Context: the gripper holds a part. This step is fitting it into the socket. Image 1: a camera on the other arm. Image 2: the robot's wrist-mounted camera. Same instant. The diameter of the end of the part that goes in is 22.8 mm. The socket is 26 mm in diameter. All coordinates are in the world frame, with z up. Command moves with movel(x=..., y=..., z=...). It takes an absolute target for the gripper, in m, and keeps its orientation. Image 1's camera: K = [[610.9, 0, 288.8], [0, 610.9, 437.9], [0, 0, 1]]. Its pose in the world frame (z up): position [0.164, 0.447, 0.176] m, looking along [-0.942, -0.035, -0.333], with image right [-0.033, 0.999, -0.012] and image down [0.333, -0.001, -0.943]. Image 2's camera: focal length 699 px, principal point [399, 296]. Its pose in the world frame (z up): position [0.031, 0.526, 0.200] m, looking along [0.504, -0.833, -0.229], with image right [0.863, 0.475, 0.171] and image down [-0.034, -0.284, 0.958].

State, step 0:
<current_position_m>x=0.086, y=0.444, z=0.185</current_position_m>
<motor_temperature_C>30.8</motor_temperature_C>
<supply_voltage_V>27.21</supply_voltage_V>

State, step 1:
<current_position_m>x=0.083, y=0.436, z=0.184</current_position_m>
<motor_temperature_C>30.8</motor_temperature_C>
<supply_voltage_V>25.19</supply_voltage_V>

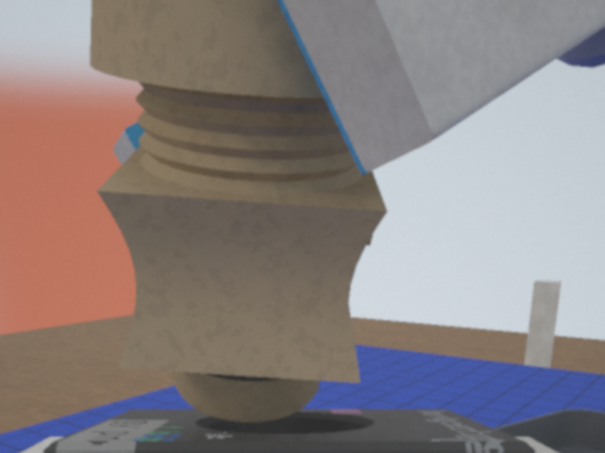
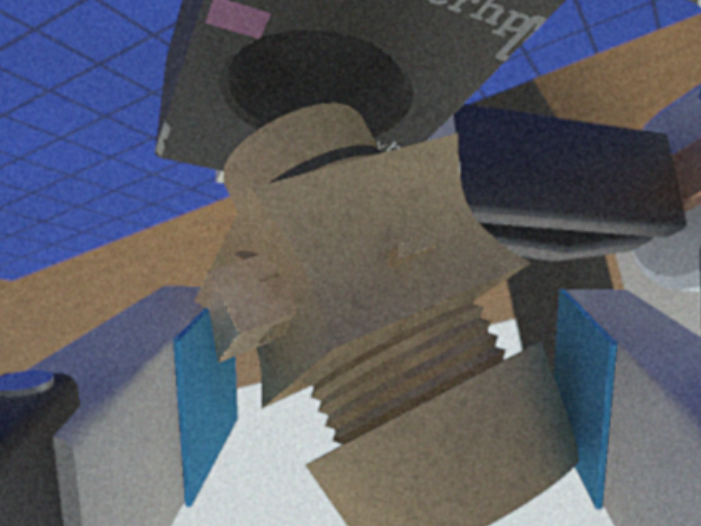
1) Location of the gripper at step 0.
x=0.086, y=0.444, z=0.185
